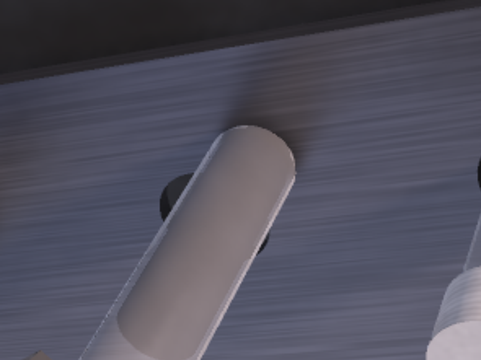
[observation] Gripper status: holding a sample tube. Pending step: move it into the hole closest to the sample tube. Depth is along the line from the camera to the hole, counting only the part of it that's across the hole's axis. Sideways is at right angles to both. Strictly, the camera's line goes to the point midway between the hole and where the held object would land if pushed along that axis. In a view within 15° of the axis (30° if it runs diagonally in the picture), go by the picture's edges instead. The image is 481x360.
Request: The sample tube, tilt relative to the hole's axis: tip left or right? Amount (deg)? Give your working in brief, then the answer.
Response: Tip at (256, 157)
20 mm back along its center line: (170, 308)
If it were straight, that would be at (177, 307)
The difference has a component of 6.0 px left
At about 12.59 px/mm, that's 6.0 / 12.59 = 0.5 mm
Its back end leans asin(0.5 / 20) = 1° that way, so its tip points right
=> right, 1°
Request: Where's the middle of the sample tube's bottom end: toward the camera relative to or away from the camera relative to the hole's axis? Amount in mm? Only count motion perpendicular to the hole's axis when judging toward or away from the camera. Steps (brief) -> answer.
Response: Tip at (256, 157), hole at (214, 218)
Gap along the axis ≈ 0.3 mm
Pushed straight in, it lands at (257, 155)
Its miss has a component of 75.8 px toward the camera
Scale that way ≈ 7.76 px/mm
Offset = 75.8 / 7.76 = 9.8 mm
=> toward, 9.8 mm
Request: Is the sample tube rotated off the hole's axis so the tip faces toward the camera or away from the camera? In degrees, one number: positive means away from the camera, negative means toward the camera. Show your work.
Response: Tip at (256, 157)
20 mm back along its center line: (170, 308)
If it were straight, that would be at (177, 307)
The difference has a component of 3.9 px away from the camera
At about 8.29 px/mm, that's 3.9 / 8.29 = 0.5 mm
Its back end leans asin(0.5 / 20) = 1° that way, so its tip points toward the camera
=> -1
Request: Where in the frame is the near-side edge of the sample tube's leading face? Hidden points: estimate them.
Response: (270, 131)
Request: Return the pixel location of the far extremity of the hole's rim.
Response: (195, 253)
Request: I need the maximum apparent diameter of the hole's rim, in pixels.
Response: 116 px
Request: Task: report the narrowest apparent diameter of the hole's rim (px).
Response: 81 px
